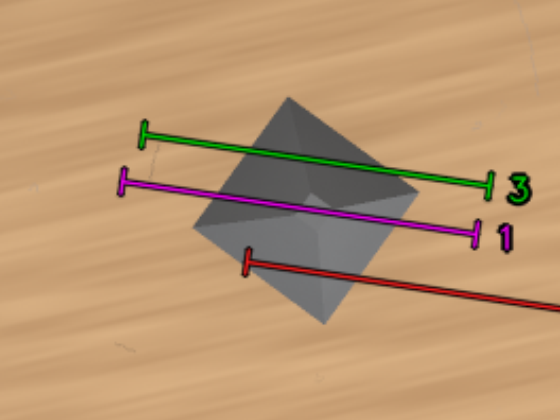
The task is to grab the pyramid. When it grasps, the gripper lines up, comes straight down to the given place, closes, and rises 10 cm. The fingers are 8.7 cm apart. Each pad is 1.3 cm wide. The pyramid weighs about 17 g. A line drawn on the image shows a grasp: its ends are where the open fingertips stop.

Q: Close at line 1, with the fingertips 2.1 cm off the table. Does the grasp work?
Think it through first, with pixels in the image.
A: Open fingertips: (122, 181) and (476, 234)
Way in: clear.
The fingers overlap it by 0.6 cm from their tips.
They meet a corner or a slope.
That's too steep for friction to hold.
Answer: No
